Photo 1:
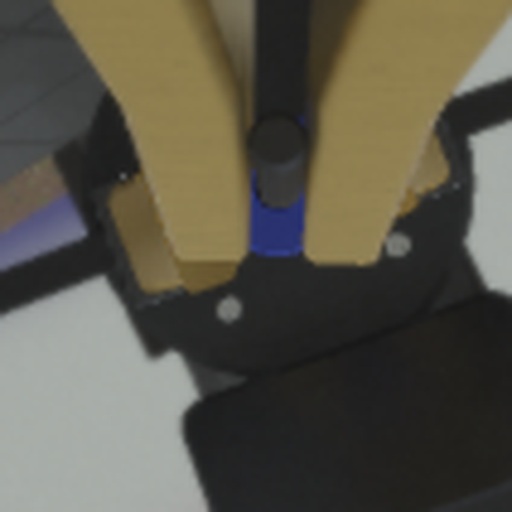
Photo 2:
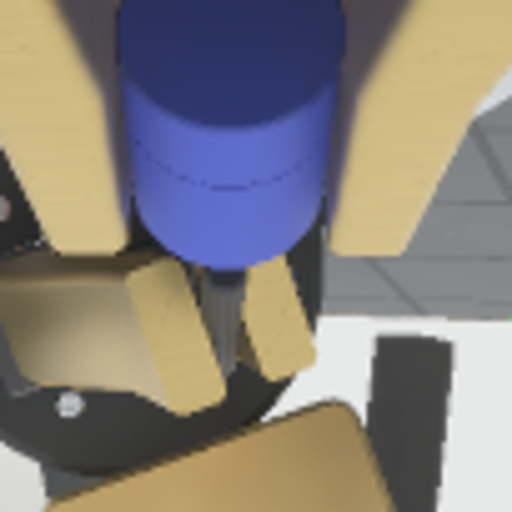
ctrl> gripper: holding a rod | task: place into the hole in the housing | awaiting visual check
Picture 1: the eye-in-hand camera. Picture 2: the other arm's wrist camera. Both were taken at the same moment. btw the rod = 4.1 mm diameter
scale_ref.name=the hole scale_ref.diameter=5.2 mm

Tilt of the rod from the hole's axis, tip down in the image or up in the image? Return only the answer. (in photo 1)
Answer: down
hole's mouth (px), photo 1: (278, 184)
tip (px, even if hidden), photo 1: (280, 186)
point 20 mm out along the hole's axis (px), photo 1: (278, 184)
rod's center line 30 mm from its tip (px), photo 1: (278, 151)
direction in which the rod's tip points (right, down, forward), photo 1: [-0.03, -0.08, 1.00]
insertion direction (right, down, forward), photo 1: [-0.04, -0.16, 0.99]
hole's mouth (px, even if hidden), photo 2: (228, 182)
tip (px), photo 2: (226, 272)
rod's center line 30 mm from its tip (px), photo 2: (218, 349)
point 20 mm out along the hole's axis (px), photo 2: (227, 272)
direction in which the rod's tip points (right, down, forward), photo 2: [0.06, -0.18, -0.98]
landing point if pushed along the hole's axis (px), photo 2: (226, 184)
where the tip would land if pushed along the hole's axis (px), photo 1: (279, 186)

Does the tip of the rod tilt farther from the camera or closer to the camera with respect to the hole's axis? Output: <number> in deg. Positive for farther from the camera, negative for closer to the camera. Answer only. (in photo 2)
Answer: -4

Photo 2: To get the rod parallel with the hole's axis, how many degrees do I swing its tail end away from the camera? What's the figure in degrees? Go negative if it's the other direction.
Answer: -4
